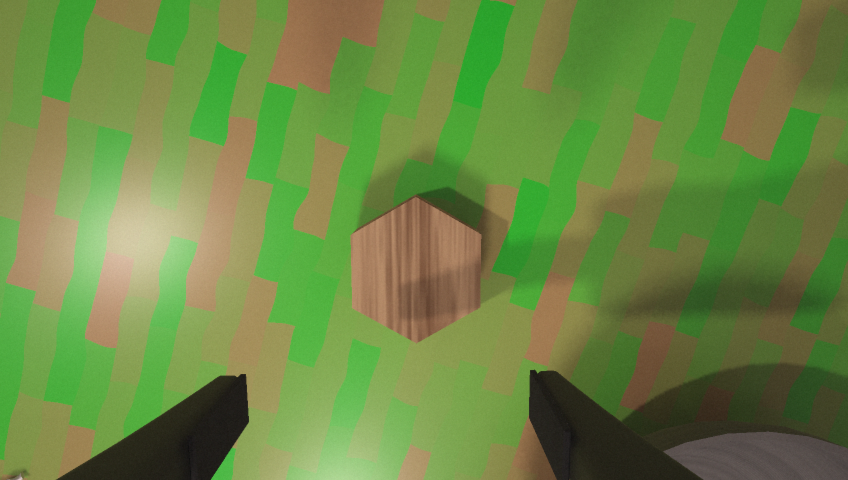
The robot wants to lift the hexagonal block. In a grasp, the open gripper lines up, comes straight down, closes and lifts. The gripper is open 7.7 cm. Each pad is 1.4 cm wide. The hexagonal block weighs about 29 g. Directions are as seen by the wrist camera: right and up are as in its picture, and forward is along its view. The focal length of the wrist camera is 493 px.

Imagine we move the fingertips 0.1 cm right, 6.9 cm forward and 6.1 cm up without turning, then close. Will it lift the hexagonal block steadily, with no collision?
No.

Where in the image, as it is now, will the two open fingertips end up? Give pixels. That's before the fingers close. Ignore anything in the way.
(311, 197) and (496, 195)

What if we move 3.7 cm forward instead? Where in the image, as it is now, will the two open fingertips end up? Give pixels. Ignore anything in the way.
(285, 363) and (506, 360)

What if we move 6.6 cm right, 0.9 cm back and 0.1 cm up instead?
(494, 404) and (793, 400)

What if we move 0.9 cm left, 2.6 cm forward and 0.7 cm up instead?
(247, 350) and (483, 347)
